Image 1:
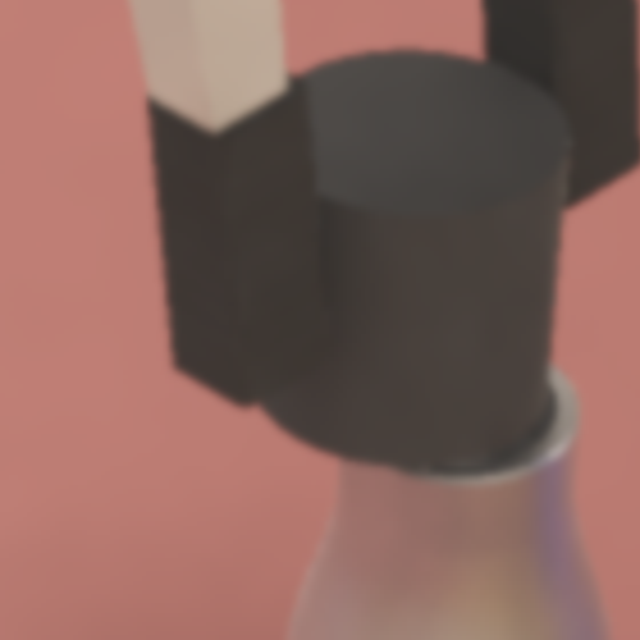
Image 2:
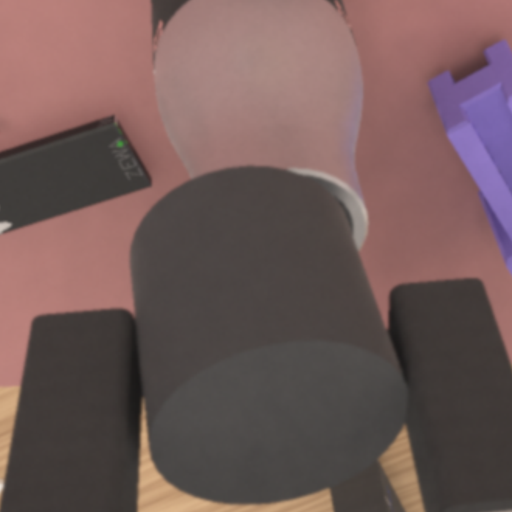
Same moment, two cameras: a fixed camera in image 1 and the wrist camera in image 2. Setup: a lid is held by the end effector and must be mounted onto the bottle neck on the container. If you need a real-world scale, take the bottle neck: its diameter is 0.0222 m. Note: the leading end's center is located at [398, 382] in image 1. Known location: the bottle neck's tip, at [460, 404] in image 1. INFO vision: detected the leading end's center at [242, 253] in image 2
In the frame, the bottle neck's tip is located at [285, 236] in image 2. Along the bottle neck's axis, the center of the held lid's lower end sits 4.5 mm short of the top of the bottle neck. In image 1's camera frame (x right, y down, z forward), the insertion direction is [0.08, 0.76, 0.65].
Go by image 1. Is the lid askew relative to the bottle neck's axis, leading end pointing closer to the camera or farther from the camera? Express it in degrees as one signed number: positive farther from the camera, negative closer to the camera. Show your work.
If it were straight, the lid would be seen about 51° from end-on
It's seen about 55° from end-on
Its tail end leans 55 - 51 = 4° farther from the camera, so its leading end points closer to the camera
So: -4
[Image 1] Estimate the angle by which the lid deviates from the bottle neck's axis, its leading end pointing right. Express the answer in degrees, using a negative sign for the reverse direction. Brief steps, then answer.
Leading end at [398, 382]
20 mm back along its center line: [410, 203]
If it were straight, that would be at [403, 212]
The difference has a component of 5.9 px right
At about 11.18 px/mm, that's 5.9 / 11.18 = 0.5 mm
Its tail end leans asin(0.5 / 20) = 1° that way, so its leading end points left
So: -1
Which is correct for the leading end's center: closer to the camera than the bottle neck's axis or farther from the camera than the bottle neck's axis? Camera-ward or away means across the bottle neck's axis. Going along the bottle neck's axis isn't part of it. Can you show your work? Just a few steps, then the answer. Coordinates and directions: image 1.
Image 1: leading end at [398, 382], bottle neck at [460, 404]
Image 2: leading end at [242, 253], bottle neck at [285, 236]
Let g be the gap along the axis, d the offset away from image 1's camera, and s the offset to the right in image 1
s ≈ -5.8 mm
In image 1 it looks 1.8 mm out along the axis: 0.77 g + 0.64 d = 1.8
In image 2 it looks 1.1 mm out along the axis: 0.7 g - 0.46 d + 0.55 s = 1.1
Solving: g = 4.5 mm, d = -2.5 mm
So: Closer
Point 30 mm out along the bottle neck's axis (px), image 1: [471, 148]
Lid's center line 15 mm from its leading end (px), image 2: [262, 340]
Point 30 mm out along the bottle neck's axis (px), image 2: [317, 425]
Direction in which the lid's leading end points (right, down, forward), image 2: [-0.24, -0.70, 0.67]
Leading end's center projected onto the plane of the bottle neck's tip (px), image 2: [239, 228]
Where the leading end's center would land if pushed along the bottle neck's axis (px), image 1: [396, 420]
